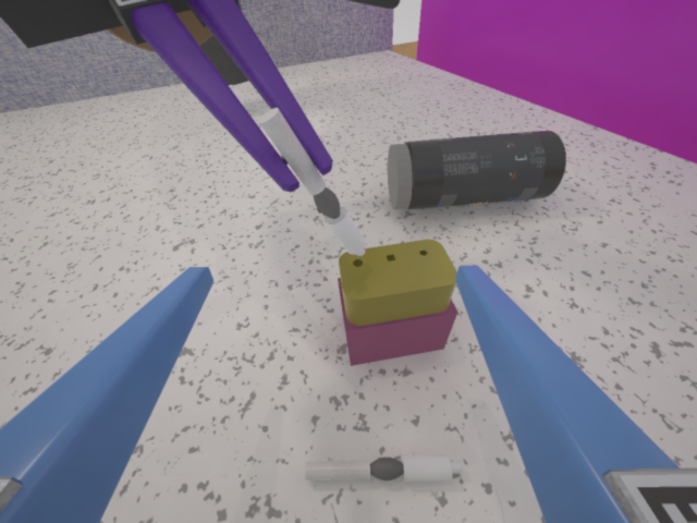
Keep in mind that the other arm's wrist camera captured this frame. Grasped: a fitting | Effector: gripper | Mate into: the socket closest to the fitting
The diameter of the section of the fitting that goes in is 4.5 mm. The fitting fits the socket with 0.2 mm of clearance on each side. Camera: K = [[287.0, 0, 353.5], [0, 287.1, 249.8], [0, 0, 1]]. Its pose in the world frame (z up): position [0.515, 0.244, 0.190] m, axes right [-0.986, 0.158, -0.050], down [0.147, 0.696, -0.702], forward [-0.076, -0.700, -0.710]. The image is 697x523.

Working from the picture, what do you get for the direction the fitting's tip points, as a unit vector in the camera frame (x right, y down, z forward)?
[0.40, 0.58, 0.71]
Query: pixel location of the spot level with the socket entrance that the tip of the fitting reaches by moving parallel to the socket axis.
(361, 265)
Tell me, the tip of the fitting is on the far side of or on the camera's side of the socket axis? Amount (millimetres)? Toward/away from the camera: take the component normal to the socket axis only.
Camera's side, 2.2 mm
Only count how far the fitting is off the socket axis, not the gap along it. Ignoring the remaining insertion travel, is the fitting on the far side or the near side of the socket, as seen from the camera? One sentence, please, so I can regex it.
It is on the near side.
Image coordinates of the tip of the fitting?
(360, 252)
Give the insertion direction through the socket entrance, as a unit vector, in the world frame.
[0.00, 0.00, -1.00]
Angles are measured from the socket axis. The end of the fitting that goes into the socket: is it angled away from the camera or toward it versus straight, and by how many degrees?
Away from the camera, 4.8°
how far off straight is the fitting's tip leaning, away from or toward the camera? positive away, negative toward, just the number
+4.8°
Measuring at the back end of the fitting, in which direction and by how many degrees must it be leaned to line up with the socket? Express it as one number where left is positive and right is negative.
-21.1°
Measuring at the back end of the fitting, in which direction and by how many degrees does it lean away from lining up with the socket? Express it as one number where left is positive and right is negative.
+21.1°
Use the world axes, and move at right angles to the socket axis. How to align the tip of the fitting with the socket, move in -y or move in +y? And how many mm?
-y, 2.4 mm
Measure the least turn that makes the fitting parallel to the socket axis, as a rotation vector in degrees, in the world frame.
[2, -22, 0]
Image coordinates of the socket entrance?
(357, 262)
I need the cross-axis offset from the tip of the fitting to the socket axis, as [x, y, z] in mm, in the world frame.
[1.5, -2.4, 0.0]
